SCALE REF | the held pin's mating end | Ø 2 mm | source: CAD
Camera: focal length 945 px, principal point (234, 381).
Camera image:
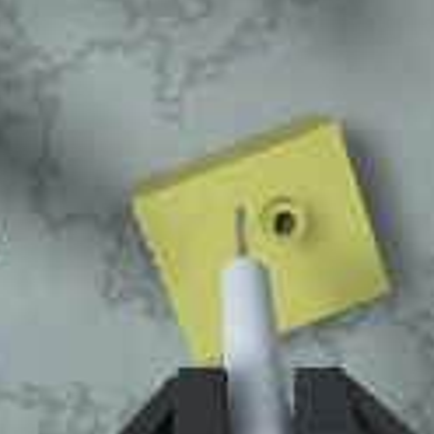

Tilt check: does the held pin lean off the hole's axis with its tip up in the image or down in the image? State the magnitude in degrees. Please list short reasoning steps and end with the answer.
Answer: Tip at (238, 204)
50 mm back along its center line: (249, 318)
If it were straight, that would be at (274, 262)
The difference has a component of 57.5 px down in the image
At about 6.64 px/mm, that's 57.5 / 6.64 = 8.7 mm
Its back end leans asin(8.7 / 50) = 10° that way, so its tip points up in the image
Answer: 10 deg up
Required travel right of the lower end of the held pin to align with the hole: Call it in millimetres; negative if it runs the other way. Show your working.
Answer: Tip at (238, 204), hole at (285, 224)
Gap along the axis ≈ 8.9 mm
Pushed straight in, it lands at (233, 197)
Its miss has a component of 52.5 px left
Scale that way ≈ 4.85 px/mm
Offset = 52.5 / 4.85 = 10.8 mm
Answer: 10.8
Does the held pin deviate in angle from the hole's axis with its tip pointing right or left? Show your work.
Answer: Tip at (238, 204)
50 mm back along its center line: (249, 318)
If it were straight, that would be at (274, 262)
The difference has a component of 24.1 px left
At about 6.78 px/mm, that's 24.1 / 6.78 = 3.6 mm
Its back end leans asin(3.6 / 50) = 4° that way, so its tip points right
Answer: right
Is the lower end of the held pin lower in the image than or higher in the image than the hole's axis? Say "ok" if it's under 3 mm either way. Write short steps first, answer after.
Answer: Tip at (238, 204), hole at (285, 224)
Gap along the axis ≈ 8.9 mm
Pushed straight in, it lands at (233, 197)
Its miss has a component of 28.2 px up in the image
Scale that way ≈ 4.9 px/mm
Offset = 28.2 / 4.9 = 5.8 mm
Answer: higher
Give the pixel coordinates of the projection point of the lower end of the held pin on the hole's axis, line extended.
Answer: (292, 232)
